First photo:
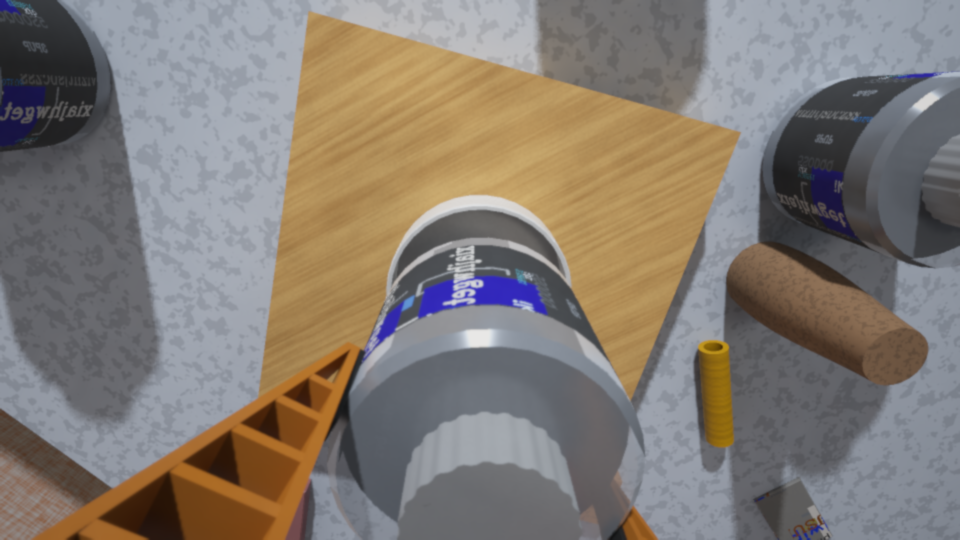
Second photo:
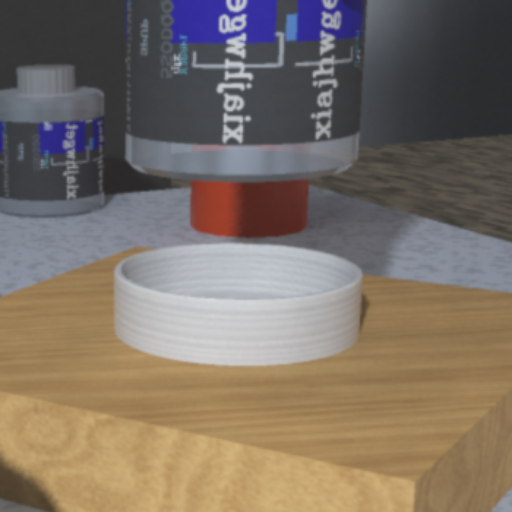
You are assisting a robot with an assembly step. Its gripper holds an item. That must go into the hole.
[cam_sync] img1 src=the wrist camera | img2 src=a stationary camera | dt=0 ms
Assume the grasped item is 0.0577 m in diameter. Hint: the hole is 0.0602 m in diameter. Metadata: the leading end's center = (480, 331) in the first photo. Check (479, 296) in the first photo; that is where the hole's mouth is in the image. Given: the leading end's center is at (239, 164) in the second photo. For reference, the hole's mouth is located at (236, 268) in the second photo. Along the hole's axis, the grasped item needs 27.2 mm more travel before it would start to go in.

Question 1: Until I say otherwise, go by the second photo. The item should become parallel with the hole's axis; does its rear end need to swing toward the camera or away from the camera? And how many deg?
0 degrees
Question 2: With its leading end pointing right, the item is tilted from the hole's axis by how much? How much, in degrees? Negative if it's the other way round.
0
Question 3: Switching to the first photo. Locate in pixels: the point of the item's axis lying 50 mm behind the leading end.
(485, 446)
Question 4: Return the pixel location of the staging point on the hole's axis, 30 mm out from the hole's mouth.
(481, 335)
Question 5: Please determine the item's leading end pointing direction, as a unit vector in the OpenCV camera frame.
[-0.02, -0.33, 0.94]
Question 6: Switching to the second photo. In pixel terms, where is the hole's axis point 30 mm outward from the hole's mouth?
(239, 153)
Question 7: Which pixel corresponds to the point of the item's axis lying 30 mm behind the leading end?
(243, 43)
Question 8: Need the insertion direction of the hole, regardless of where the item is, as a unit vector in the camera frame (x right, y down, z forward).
[0.03, 0.95, 0.30]
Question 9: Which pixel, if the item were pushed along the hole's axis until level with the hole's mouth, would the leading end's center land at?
(236, 268)
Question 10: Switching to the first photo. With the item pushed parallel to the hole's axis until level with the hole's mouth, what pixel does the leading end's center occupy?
(479, 296)
